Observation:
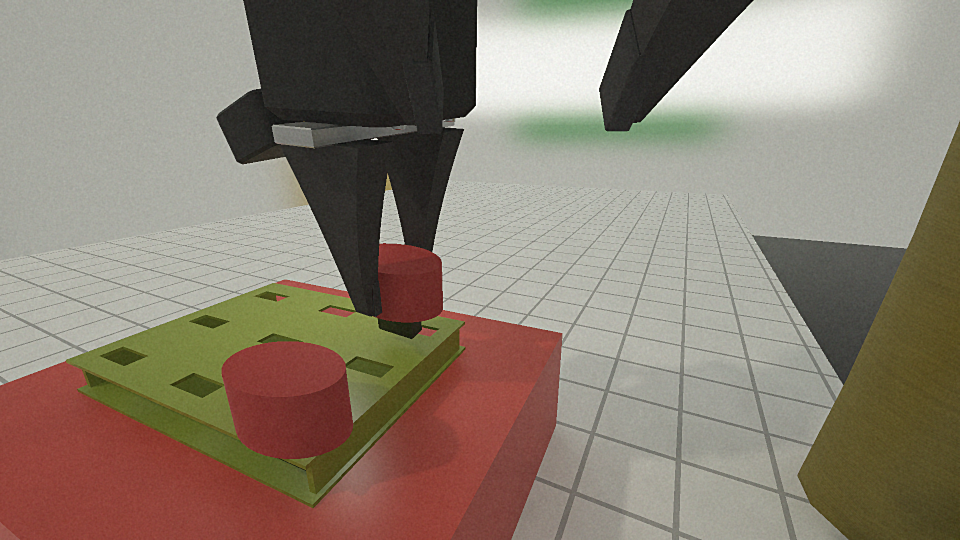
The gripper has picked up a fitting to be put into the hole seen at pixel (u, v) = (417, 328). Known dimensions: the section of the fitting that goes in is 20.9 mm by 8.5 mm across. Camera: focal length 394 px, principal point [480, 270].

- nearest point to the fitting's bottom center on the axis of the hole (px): [416, 317]
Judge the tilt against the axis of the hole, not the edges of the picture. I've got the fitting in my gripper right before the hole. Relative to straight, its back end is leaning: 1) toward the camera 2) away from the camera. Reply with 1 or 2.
1
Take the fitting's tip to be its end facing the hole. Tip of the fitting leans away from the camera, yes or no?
Yes
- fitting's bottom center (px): [400, 330]
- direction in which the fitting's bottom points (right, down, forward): [-0.02, 0.90, 0.43]
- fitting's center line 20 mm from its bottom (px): [397, 296]
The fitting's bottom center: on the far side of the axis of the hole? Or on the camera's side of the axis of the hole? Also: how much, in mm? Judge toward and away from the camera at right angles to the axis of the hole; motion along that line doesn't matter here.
camera's side, 12.9 mm
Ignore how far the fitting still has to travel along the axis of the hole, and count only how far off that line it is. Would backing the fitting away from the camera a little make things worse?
No
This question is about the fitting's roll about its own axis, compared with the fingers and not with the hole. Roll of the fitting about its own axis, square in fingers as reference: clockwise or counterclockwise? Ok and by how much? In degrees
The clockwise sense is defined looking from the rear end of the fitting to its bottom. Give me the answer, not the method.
counterclockwise, 2 degrees
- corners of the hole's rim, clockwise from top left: [395, 328], [405, 321], [439, 328], [430, 336]
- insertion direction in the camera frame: [0.00, 0.95, 0.32]
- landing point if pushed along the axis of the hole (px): [401, 341]
